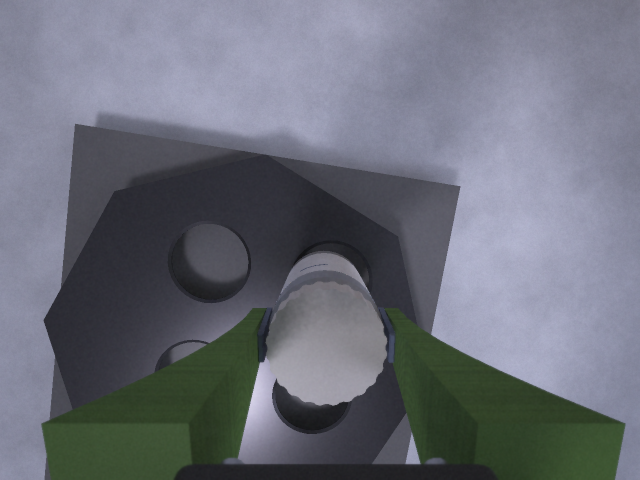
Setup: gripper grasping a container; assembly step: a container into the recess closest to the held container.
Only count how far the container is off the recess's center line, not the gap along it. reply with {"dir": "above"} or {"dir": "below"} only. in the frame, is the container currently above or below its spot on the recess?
{"dir": "below"}
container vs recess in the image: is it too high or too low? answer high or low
low
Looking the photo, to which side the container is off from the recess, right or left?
Left
